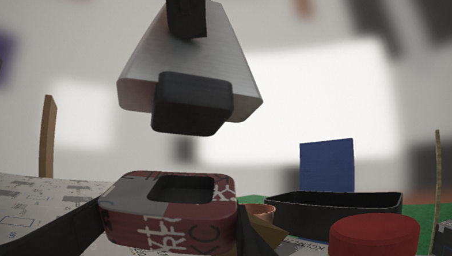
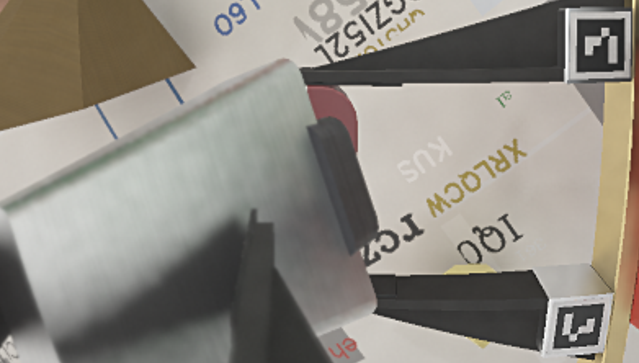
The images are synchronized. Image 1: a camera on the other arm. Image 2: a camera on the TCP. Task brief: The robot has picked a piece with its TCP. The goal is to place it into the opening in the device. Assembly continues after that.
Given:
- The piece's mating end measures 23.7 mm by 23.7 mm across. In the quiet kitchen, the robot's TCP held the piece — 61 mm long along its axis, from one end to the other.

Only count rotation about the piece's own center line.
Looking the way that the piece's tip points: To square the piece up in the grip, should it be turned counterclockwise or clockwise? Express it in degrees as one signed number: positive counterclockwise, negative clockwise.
-22
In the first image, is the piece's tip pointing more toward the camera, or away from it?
Toward
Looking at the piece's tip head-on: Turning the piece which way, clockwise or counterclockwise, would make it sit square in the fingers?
Counterclockwise
